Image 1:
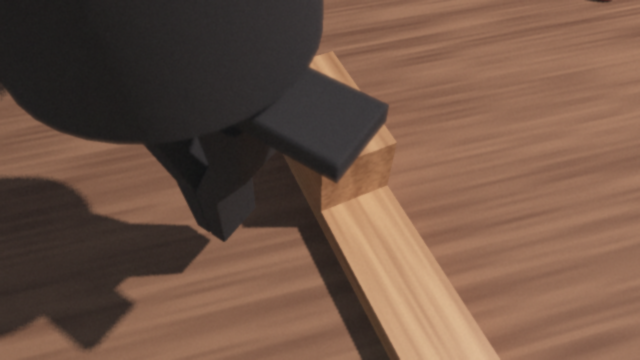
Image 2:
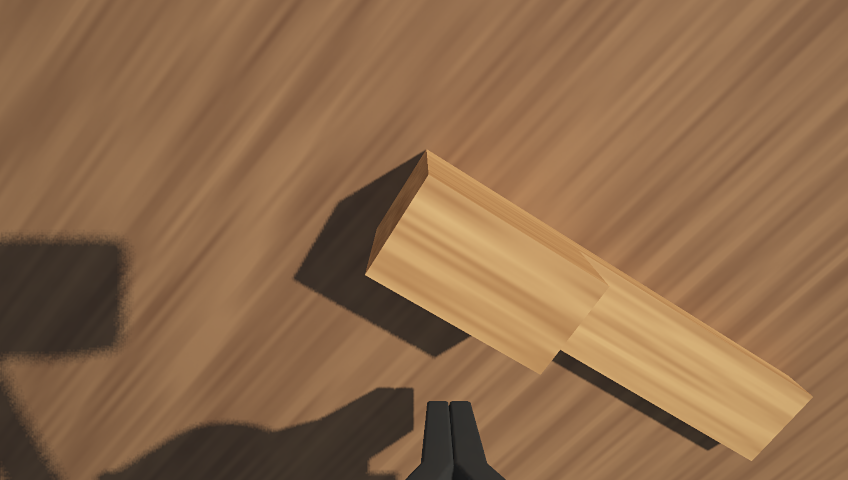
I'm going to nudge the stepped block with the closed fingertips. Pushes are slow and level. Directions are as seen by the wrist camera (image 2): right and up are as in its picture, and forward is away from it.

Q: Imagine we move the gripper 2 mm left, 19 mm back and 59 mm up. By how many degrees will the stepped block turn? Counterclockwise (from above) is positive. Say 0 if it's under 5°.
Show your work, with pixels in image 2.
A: The push goes from (448, 426) to (444, 232).
In image 2, it goes mostly up.
The center of mass is at (552, 293). Projected to the push's height, it's at (560, 308).
The push's line passes left of the center of mass.
Pushing up, left of the center of mass, turns it clockwise.
Answer: -18

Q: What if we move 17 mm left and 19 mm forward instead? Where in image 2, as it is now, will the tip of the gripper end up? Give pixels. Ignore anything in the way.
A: (396, 407)
